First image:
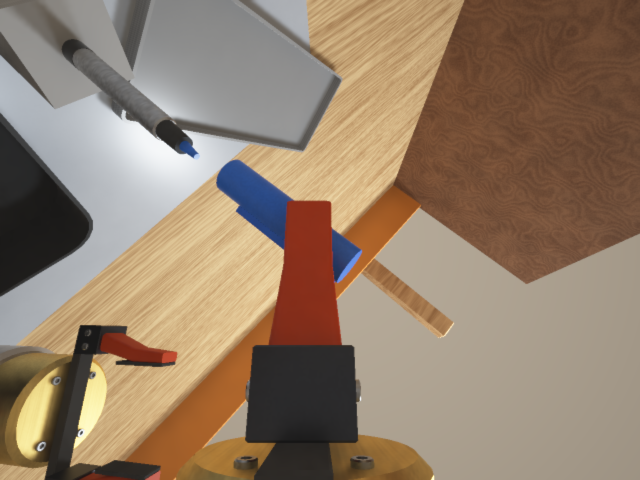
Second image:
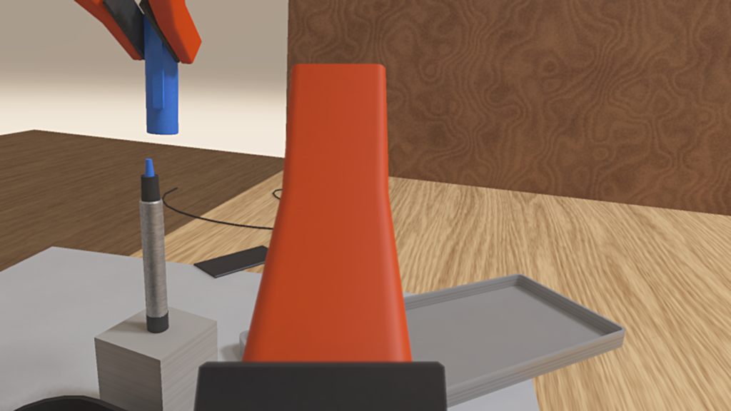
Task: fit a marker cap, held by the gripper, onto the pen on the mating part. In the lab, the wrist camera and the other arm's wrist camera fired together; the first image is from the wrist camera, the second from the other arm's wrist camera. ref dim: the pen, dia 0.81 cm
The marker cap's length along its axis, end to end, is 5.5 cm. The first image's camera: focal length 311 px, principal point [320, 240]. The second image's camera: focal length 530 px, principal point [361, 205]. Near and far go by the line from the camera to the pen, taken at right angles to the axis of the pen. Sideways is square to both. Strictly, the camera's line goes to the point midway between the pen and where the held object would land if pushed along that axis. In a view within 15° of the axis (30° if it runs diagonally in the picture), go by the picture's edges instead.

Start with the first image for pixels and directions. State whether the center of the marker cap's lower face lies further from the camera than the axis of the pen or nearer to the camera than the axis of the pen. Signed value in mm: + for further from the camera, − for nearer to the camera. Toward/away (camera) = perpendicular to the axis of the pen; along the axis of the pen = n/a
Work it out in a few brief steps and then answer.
The first image: leading end at [230, 175], pen at [196, 156]
The second image: leading end at [162, 133], pen at [148, 159]
Let g be the gap along the axis, d the offset away from the first image's camera, and s the offset downward in the first image
s ≈ -2.8 mm
In the first image it looks 12.2 mm out along the axis: 0.75 g + 0.66 d + 0.01 s = 12.2
In the second image it looks 6.2 mm across the axis (right is positive): 0.94 d - 0.33 s = 6.2
Solving: g = 11.4 mm, d = 5.6 mm
Answer: 5.6

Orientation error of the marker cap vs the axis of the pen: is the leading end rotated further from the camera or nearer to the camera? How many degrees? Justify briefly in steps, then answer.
If it were straight, the marker cap would be seen about 55° from end-on
It's seen about 56° from end-on
Its rear end leans 56 - 55 = 1° further from the camera, so its leading end points nearer to the camera
Answer: Nearer, 1°

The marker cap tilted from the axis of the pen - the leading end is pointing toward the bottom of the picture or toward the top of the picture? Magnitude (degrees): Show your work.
Leading end at [230, 175]
50 mm back along its center line: [336, 256]
If it were straight, that would be at [331, 261]
The difference has a component of 7.0 px toward the top of the picture
At about 3.07 px/mm, that's 7.0 / 3.07 = 2.3 mm
Its rear end leans asin(2.3 / 50) = 3° that way, so its leading end points toward the bottom of the picture
Answer: Down, 3°

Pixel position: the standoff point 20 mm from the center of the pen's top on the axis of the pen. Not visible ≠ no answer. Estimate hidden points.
[233, 188]

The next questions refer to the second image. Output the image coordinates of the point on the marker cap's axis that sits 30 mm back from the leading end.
[161, 62]

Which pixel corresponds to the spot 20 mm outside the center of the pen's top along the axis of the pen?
[146, 113]

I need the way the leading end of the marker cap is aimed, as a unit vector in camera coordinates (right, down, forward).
[-0.08, 0.97, 0.24]

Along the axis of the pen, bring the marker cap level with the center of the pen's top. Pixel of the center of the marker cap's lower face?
[163, 158]

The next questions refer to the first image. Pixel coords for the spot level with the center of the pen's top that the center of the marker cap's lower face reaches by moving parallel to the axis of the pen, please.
[210, 158]

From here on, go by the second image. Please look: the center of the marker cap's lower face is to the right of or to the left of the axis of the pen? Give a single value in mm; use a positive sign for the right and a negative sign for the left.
6.2

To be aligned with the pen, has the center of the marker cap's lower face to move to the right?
No
